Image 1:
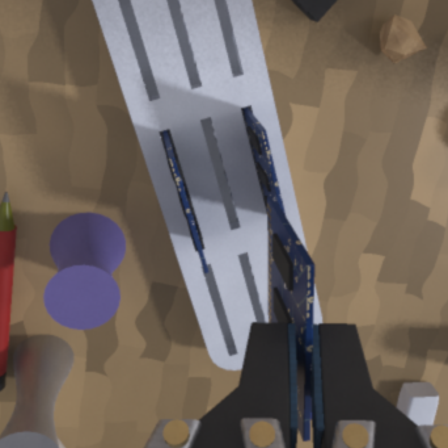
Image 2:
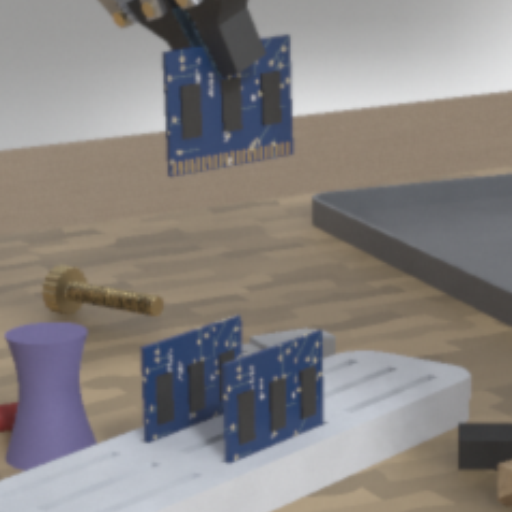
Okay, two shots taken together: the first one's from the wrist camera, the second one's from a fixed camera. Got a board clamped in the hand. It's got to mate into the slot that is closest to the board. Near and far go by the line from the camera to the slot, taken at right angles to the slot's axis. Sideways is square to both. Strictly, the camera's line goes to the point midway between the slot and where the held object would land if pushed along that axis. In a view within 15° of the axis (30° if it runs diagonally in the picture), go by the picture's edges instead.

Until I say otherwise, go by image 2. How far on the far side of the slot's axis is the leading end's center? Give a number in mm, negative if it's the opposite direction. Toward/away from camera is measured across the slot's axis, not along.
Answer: 0.2

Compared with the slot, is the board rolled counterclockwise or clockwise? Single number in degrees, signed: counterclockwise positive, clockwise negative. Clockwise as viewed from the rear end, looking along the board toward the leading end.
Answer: -12

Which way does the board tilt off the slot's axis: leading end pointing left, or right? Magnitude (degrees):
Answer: 1 degree right

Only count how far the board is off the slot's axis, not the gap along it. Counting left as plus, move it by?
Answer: 1.3 mm

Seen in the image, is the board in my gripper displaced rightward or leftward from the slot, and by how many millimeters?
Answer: Rightward, 1.3 mm

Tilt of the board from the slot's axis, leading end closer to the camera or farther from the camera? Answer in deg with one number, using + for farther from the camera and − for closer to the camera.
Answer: 0
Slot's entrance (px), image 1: [221, 176]
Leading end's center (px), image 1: [270, 275]
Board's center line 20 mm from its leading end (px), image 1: [290, 320]
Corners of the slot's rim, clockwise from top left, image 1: [200, 119], [210, 116], [240, 227], [230, 230]
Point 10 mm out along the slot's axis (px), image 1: [225, 185]
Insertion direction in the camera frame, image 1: [-0.19, -0.38, 0.91]
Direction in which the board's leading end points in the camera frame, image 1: [-0.19, -0.39, 0.90]
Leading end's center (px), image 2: [232, 165]
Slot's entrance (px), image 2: [234, 431]
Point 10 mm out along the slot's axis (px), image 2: [233, 398]
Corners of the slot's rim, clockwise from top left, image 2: [178, 450], [278, 410], [288, 413], [188, 453]
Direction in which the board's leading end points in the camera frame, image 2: [0.06, 0.96, 0.28]
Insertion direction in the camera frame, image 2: [0.05, 0.96, 0.27]
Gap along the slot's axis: 78.4 mm
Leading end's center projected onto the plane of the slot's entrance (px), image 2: [239, 431]
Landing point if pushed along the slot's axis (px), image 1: [222, 172]

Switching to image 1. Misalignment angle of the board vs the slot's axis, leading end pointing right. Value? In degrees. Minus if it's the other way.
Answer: 0
